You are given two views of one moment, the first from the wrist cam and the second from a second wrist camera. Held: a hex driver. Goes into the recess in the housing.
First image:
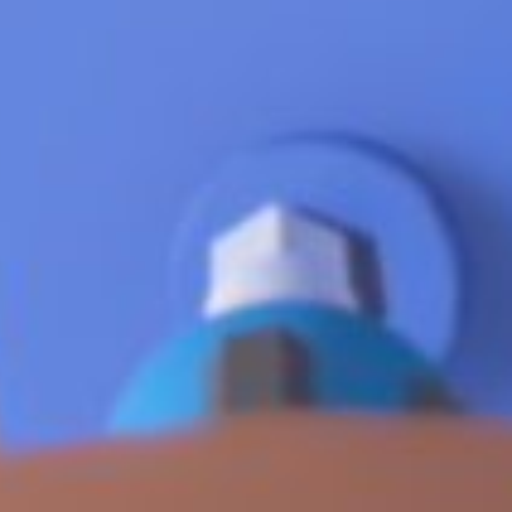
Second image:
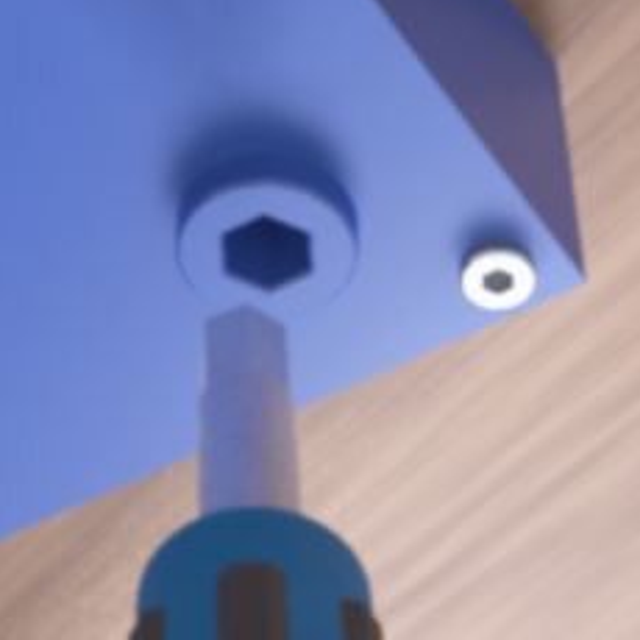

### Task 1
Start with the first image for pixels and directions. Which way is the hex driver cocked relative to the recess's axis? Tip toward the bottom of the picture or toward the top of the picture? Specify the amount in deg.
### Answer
up, 7°

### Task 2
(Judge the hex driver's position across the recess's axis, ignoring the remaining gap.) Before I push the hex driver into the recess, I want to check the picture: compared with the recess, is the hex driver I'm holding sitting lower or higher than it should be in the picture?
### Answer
higher

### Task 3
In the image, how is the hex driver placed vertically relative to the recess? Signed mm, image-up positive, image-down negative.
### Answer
+2 mm

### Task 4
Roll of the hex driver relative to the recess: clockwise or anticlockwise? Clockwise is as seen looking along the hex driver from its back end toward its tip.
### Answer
clockwise

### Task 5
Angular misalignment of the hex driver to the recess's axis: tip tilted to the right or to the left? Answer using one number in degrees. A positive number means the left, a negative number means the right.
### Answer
+10

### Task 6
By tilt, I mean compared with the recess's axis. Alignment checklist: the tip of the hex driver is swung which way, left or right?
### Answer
left
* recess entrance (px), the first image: (314, 289)
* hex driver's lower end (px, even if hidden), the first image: (280, 275)
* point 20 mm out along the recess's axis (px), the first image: (246, 344)
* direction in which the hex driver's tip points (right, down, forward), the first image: [-0.05, -0.44, 0.90]
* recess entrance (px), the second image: (266, 254)
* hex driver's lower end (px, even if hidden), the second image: (243, 339)
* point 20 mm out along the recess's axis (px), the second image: (260, 430)
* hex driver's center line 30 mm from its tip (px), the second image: (252, 572)
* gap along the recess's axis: 9 mm
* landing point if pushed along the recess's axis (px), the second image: (246, 262)
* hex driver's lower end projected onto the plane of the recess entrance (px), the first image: (310, 253)
